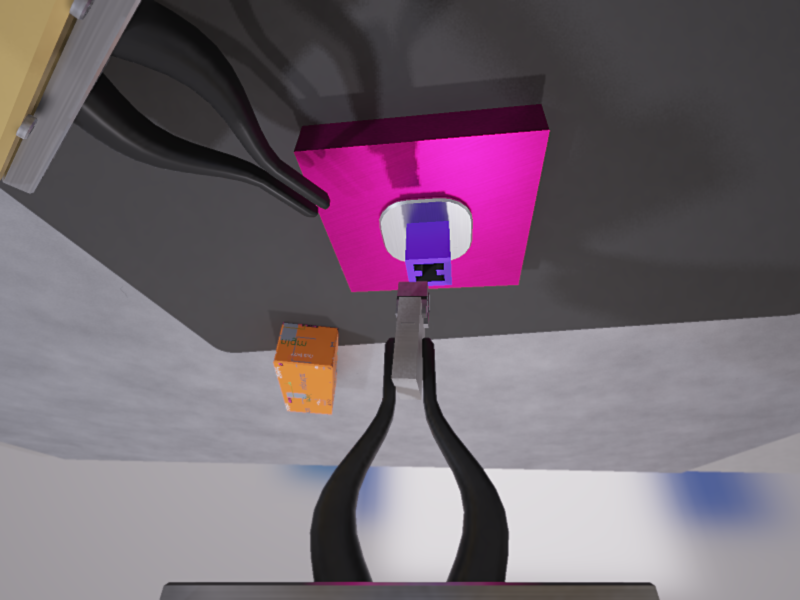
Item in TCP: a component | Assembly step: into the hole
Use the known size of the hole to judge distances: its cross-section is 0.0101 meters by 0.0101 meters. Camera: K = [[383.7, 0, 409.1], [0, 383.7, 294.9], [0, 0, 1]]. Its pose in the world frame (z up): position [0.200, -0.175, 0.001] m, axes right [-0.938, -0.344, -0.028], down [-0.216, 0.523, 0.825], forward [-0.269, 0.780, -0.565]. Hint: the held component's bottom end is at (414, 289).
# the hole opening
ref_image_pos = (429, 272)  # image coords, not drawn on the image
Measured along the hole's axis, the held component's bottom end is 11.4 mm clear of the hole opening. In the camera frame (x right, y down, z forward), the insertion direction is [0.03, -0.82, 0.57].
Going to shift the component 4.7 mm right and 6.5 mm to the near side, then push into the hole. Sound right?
Not yet. That move goes the wrong way. Tilt the component's tail end 2° right and 3° to the near side, pivoting on its tip. Move the component 4.7 mm right and 6.5 mm to the far side. Then guide it straight in.
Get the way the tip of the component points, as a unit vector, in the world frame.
[-0.02, -0.06, -1.00]
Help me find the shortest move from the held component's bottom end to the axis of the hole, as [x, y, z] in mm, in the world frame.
[-6.7, 4.3, 0.0]
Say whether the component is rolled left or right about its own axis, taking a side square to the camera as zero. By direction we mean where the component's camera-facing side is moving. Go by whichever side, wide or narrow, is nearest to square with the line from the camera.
left
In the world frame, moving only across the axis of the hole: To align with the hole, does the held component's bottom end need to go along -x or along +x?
-x
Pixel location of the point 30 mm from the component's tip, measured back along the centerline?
(408, 383)
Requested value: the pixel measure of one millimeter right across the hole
3.0
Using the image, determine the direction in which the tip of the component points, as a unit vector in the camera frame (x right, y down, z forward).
[0.07, -0.85, 0.52]
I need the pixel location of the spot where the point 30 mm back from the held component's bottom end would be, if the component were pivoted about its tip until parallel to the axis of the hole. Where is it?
(412, 381)
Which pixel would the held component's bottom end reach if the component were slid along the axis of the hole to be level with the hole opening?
(415, 260)
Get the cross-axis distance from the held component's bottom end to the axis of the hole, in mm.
8.0 mm
